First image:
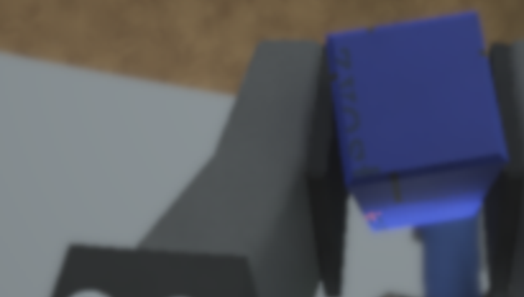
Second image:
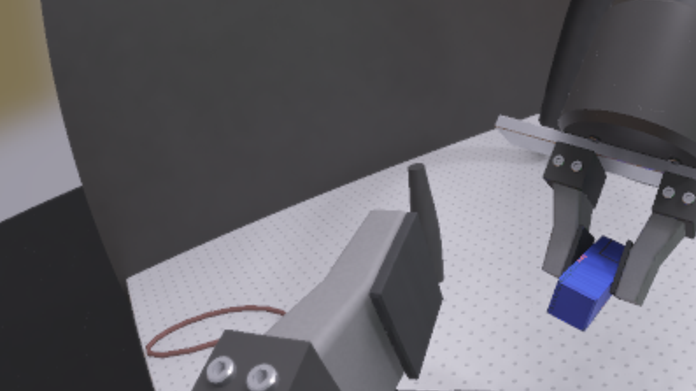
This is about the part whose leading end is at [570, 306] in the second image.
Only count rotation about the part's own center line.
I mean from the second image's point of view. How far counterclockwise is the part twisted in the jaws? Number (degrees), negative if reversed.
-9
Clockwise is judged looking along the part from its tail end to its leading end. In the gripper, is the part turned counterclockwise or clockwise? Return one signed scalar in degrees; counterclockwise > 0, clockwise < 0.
9
